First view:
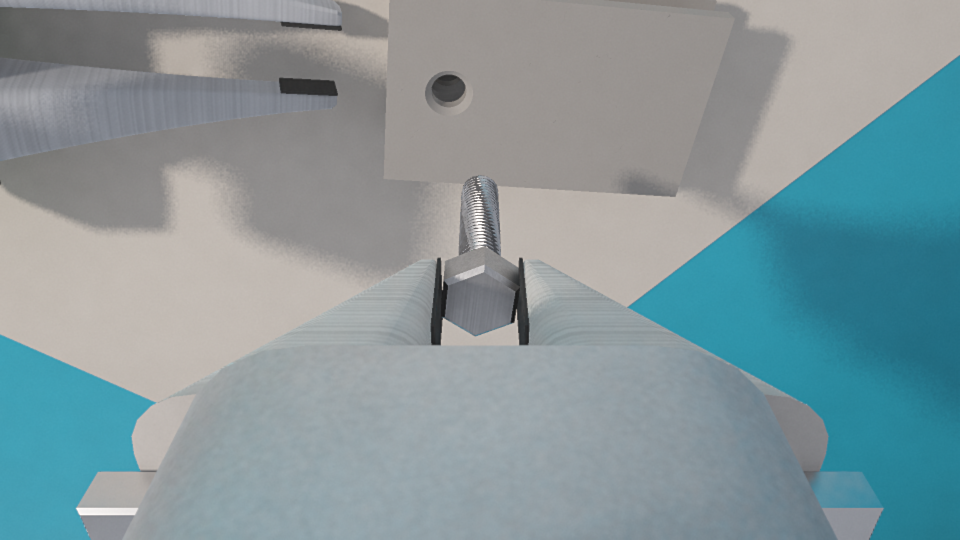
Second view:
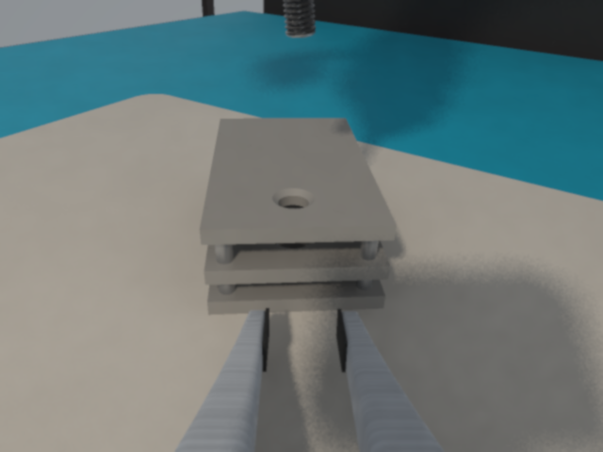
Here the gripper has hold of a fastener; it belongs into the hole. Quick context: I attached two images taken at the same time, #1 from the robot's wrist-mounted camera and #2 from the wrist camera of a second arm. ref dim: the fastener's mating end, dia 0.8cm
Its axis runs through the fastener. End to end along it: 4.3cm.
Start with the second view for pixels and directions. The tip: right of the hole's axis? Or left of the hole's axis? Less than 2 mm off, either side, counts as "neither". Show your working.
Tip at (300, 33), hole at (293, 198)
Gap along the axis ≈ 45.2 mm
Pushed straight in, it lands at (297, 189)
Its miss has a component of 3.3 px right
Scale that way ≈ 3.3 px/mm
Offset = 3.3 / 3.3 = 1.0 mm
Answer: neither

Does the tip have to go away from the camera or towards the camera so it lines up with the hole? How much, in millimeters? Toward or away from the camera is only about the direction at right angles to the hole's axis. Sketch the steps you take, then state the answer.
The second view: tip at (300, 33), hole at (293, 198)
The first view: tip at (479, 191), hole at (449, 93)
Let g be the gap along the axis, d the offset away from the second view's camera, and s the offset to the right in the second view
s ≈ 1.0 mm
In the second view it looks 42.2 mm out along the axis: 0.88 g + 0.48 d = 42.2
In the first view it looks 5.0 mm across the axis (right is positive): 0.97 d - 0.23 s = 5.0
Solving: g = 45.0 mm, d = 5.4 mm
Answer: Towards, 5.4 mm

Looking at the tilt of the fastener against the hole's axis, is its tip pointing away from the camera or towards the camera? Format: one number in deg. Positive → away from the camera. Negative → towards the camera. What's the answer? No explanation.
5

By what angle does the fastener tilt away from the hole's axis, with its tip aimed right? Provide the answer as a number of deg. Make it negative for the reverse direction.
6
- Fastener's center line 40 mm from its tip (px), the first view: (479, 294)
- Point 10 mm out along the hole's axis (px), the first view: (450, 110)
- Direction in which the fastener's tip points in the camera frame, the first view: [0.00, -0.53, 0.85]
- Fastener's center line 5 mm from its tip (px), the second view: (299, 12)
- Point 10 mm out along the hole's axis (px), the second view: (294, 167)
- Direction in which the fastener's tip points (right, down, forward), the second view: [0.07, 0.79, 0.60]
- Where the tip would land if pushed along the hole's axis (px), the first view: (468, 100)

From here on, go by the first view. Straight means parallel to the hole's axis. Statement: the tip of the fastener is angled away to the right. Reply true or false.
true

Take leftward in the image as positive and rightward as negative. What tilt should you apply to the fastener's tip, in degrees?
3°
